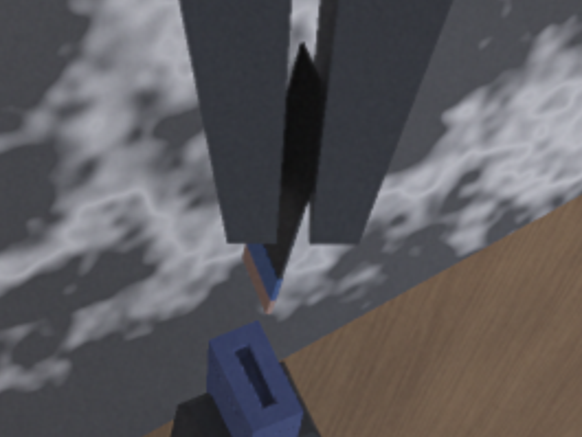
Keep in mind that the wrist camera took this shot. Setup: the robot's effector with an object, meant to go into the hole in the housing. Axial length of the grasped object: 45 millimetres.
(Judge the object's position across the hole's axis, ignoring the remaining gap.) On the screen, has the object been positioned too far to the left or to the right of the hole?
It has been positioned too far to the left.
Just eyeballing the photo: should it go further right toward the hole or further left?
It should go further right.
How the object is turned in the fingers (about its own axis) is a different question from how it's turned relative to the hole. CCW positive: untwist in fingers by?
-22°
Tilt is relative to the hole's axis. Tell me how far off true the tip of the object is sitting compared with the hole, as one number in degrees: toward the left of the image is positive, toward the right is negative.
5°
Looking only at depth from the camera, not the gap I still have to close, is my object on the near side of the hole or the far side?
It's on the far side.
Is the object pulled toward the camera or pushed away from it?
pushed
